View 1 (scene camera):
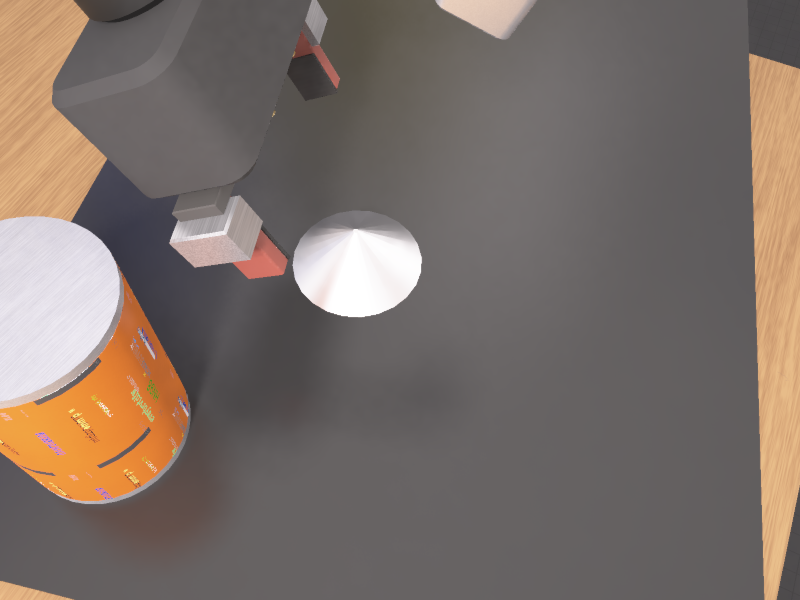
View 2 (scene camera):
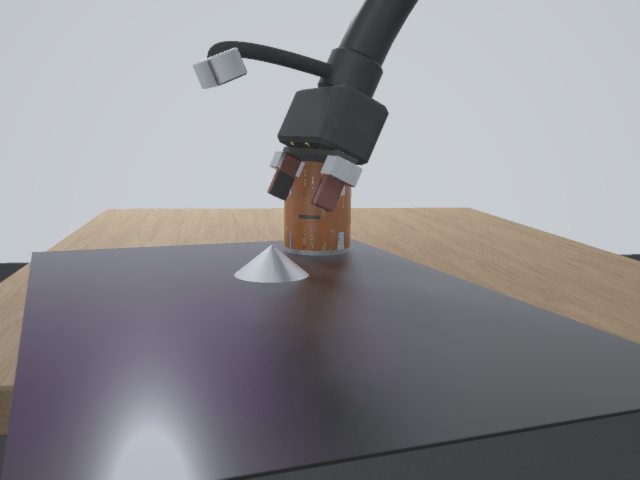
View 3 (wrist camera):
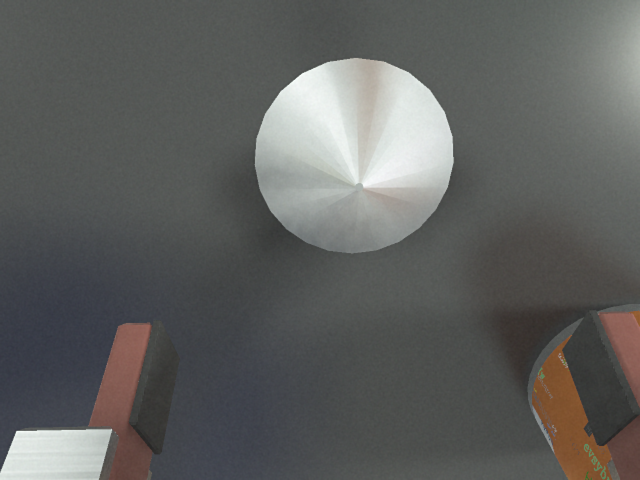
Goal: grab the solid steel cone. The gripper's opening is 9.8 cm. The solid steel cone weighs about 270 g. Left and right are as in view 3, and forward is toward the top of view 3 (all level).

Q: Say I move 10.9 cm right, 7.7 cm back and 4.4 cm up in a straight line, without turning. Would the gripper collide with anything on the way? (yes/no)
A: yes
